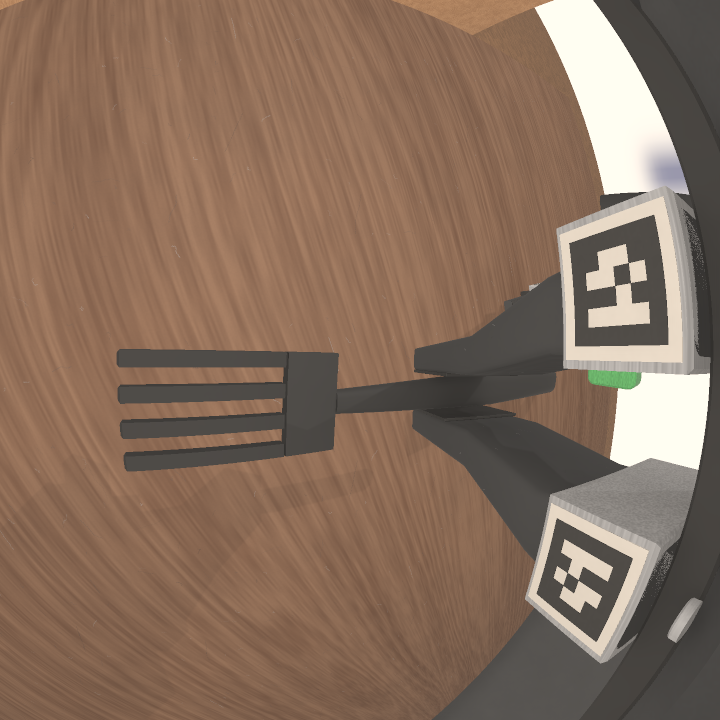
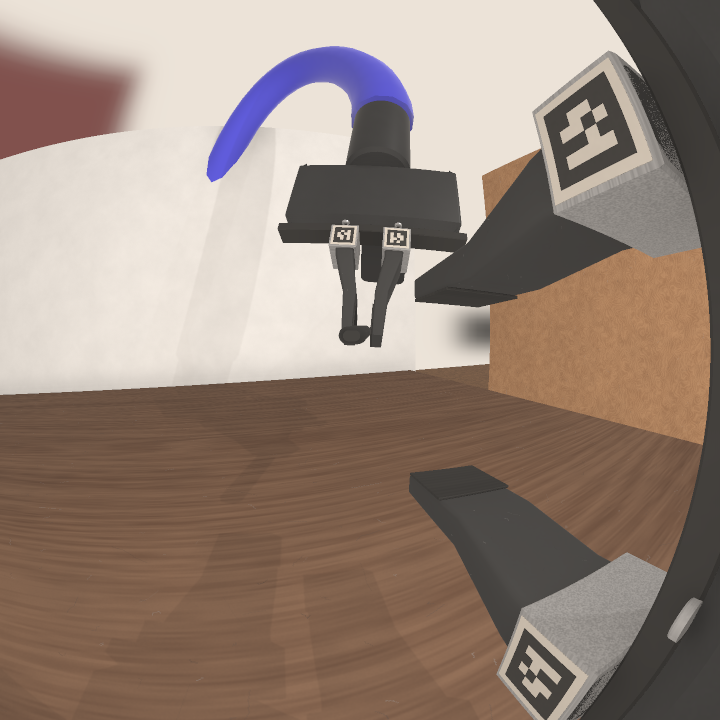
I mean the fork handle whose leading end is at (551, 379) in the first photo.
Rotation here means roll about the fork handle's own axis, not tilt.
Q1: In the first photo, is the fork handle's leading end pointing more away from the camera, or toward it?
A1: Away
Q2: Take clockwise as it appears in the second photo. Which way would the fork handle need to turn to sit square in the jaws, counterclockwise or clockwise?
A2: Clockwise
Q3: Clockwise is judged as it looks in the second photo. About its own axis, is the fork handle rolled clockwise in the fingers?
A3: No
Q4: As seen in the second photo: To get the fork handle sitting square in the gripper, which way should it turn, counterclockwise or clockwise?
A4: Clockwise
